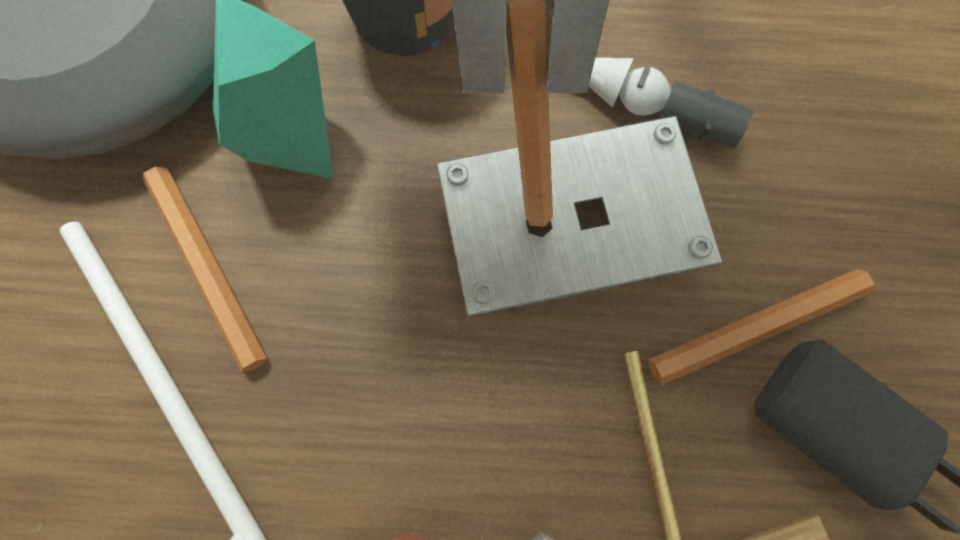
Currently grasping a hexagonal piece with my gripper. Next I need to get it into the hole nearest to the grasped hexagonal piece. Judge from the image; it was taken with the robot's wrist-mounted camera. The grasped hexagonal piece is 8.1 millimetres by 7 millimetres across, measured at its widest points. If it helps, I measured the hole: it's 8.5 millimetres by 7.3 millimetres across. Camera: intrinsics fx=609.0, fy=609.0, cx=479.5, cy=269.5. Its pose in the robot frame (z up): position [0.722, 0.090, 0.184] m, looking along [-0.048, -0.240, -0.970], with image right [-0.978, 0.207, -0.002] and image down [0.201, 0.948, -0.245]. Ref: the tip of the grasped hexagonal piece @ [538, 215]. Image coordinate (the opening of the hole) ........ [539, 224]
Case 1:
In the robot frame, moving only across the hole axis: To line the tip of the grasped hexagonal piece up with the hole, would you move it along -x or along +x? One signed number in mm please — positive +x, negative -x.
0.0

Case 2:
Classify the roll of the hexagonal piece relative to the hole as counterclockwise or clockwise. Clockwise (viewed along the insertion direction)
counterclockwise

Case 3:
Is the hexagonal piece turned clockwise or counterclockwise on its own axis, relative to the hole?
counterclockwise

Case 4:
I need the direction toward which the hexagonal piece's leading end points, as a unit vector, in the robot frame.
[-0.06, 0.30, -0.95]

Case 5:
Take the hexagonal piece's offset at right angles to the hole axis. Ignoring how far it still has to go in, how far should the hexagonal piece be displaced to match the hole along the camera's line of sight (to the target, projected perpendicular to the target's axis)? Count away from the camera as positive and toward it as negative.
-1.3 mm

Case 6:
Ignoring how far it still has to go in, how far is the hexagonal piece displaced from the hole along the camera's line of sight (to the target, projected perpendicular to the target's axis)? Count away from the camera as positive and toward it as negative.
+1.3 mm

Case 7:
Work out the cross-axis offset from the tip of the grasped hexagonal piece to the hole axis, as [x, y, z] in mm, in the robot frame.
[0.0, 1.5, 0.0]

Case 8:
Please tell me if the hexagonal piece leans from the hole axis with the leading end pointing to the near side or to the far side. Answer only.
near side

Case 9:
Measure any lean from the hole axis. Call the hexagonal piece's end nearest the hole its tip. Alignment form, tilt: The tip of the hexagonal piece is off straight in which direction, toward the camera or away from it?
The tip is off straight by 14° toward the camera.

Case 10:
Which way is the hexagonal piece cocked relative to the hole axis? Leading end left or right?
right

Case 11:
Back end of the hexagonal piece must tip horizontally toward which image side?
Right
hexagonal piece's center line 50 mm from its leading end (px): [529, 81]
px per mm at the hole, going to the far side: 3.3
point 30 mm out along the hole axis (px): [550, 184]
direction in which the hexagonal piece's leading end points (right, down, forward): [0.12, 0.51, 0.85]
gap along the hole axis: 3.0 mm
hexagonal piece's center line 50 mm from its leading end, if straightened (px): [561, 136]
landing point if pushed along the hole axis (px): [538, 219]
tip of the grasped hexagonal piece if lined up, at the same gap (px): [540, 220]
